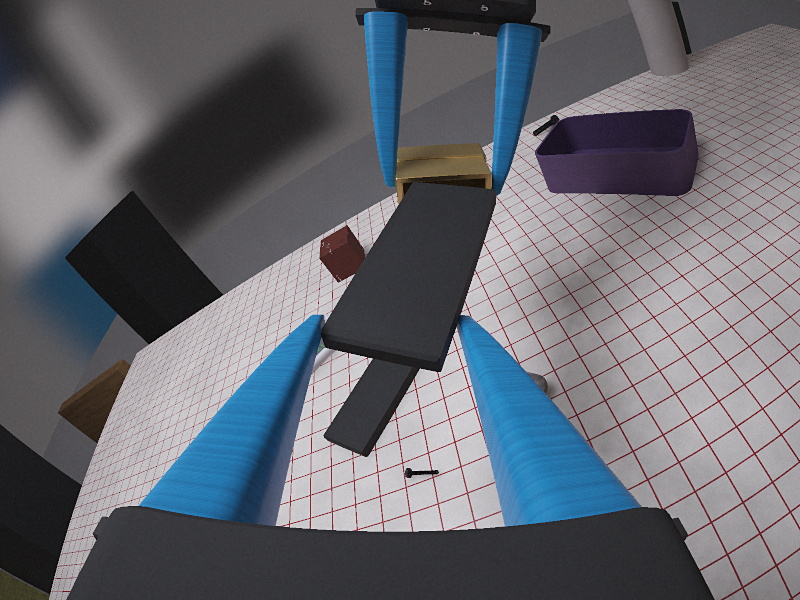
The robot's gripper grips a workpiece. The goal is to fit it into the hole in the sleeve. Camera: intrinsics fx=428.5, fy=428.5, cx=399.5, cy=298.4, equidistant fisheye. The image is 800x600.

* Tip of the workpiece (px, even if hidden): x=454, y=190
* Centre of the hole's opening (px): x=444, y=188
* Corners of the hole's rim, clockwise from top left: x=402, y=183, x=485, y=179, x=485, y=193, x=403, y=198
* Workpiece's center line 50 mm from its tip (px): x=430, y=242
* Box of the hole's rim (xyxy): [402, 179, 485, 198]
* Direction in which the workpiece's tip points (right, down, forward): [0.33, -0.68, 0.65]
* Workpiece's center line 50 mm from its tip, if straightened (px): x=465, y=236
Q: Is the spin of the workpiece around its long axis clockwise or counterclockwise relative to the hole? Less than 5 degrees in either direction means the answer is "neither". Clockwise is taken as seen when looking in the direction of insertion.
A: neither
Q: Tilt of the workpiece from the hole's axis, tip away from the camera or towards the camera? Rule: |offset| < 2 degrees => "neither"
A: neither
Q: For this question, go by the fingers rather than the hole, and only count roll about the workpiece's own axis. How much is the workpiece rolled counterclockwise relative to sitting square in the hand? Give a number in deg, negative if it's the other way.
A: 8
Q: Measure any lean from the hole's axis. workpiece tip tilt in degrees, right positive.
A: 20
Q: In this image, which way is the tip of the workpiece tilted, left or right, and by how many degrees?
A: Right, 20 degrees
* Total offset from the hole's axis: 0.6 cm
